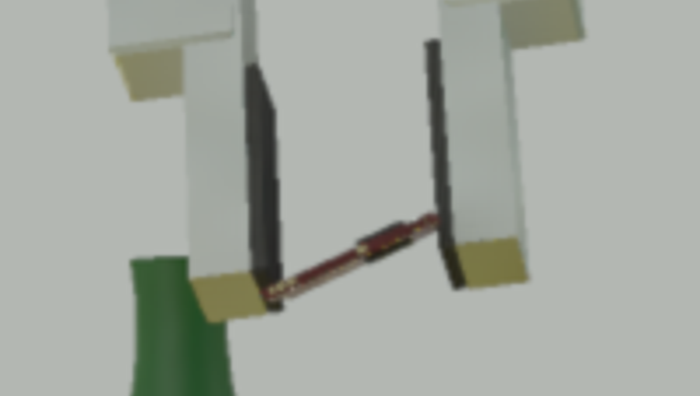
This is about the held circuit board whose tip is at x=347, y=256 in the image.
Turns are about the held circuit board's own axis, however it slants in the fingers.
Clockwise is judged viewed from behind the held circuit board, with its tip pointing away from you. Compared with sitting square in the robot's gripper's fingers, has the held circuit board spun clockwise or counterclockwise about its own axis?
clockwise

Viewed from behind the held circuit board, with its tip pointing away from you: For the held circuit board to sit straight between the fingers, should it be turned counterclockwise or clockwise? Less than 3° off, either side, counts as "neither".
counterclockwise

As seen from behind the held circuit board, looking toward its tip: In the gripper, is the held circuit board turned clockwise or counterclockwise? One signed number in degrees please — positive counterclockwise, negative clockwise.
-18
